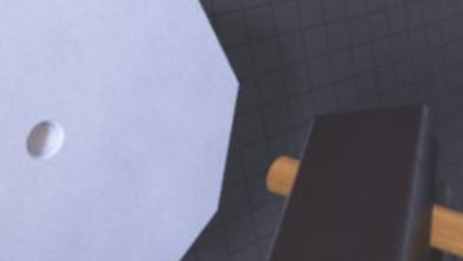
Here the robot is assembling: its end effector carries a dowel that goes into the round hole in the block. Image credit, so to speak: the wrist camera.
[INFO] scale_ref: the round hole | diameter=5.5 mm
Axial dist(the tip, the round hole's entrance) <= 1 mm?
No
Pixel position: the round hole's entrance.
(45, 139)
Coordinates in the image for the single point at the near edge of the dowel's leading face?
(269, 171)
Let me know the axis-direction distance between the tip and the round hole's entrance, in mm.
42.9 mm
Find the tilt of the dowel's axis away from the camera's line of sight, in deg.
58°
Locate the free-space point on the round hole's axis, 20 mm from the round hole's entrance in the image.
(148, 168)
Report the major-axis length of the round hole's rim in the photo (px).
37 px
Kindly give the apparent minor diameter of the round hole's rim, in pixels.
29 px
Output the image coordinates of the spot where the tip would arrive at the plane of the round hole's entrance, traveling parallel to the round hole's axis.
(42, 112)
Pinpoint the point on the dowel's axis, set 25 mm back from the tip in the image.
(441, 228)
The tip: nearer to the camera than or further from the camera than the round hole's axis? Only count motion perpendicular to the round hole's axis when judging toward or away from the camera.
Nearer
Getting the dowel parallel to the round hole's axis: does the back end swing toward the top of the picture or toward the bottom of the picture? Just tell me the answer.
Up
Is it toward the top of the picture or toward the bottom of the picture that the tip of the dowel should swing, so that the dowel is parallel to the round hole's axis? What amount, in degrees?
Down, 3°
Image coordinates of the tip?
(279, 174)
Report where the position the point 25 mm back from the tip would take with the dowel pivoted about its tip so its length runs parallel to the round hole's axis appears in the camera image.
(444, 217)
